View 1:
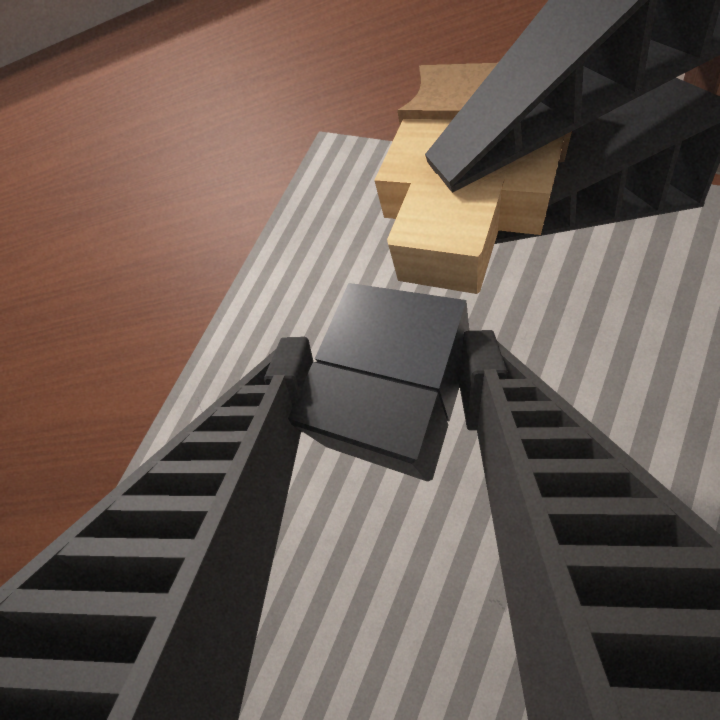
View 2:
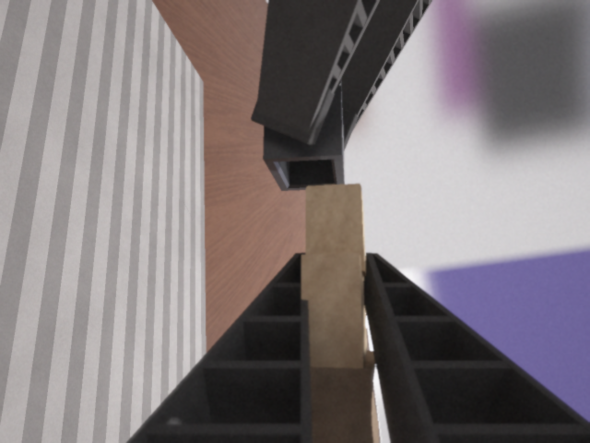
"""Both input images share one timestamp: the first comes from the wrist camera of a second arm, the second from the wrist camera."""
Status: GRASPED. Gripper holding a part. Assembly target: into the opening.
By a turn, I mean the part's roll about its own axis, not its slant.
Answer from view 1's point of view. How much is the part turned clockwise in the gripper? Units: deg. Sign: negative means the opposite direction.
10
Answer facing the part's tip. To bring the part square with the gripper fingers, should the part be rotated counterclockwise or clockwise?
counterclockwise
